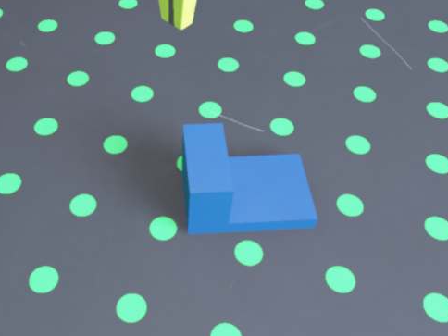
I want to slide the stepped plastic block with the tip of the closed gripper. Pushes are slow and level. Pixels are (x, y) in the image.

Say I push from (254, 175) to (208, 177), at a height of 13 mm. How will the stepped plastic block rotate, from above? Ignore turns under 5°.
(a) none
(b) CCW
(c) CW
b
